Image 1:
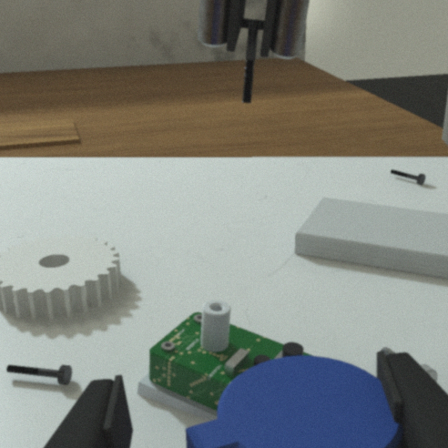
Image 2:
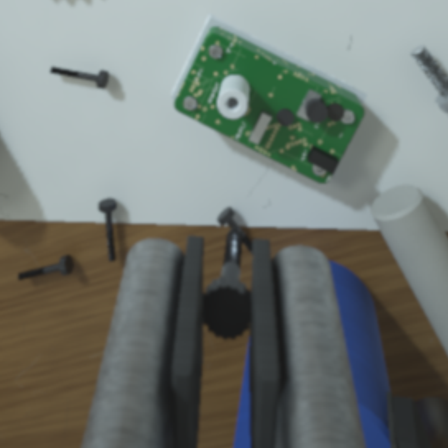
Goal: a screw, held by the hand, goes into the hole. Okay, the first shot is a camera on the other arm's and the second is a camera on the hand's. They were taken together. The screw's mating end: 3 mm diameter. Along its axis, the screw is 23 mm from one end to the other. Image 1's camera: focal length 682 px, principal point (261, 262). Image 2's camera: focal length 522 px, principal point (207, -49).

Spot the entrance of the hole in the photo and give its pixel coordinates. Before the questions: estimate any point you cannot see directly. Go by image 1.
(216, 307)

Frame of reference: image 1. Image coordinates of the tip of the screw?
(246, 102)

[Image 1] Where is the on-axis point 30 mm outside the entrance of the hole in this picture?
(222, 228)

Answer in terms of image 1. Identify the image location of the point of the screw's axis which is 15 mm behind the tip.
(251, 49)

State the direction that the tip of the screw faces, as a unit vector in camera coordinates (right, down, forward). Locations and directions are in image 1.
[-0.10, 0.93, 0.35]

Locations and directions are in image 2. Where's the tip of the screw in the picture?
(234, 236)

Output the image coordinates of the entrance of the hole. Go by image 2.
(232, 104)

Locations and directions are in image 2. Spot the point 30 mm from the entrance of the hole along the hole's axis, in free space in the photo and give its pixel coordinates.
(225, 144)

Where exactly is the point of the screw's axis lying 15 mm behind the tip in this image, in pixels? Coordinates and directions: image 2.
(230, 280)

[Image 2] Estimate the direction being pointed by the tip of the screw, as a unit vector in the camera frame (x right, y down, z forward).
[0.10, 0.09, 0.99]

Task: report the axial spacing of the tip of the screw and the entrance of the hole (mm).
71

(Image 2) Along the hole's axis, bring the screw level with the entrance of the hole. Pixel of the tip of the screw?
(247, 100)

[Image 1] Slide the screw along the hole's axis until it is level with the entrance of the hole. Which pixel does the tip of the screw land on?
(230, 306)

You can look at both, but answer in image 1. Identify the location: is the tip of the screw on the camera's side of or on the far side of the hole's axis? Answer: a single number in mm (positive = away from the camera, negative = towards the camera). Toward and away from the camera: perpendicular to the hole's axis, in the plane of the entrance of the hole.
1

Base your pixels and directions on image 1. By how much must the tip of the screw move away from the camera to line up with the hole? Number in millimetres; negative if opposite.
-1

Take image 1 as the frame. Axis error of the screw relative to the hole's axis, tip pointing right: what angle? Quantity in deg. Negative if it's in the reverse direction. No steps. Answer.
-1

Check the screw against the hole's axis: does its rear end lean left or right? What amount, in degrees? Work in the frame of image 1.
1 degree right

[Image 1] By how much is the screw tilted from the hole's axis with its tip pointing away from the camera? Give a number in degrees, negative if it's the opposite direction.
-9

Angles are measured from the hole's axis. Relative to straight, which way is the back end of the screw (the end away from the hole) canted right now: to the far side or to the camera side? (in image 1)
Far side

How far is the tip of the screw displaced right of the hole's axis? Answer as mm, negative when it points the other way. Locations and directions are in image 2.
4

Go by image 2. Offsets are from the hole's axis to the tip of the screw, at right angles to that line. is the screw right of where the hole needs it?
yes
